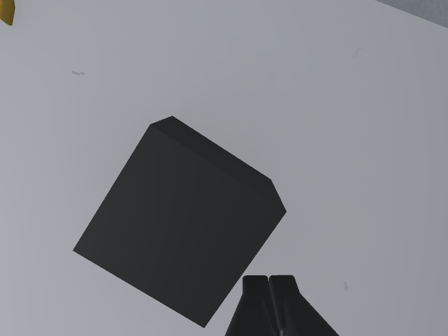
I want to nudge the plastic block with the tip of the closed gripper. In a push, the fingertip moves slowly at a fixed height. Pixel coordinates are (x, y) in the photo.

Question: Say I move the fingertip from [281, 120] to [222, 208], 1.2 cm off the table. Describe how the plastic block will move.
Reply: It slides, and turns clockwise by about 20° (seen from above).
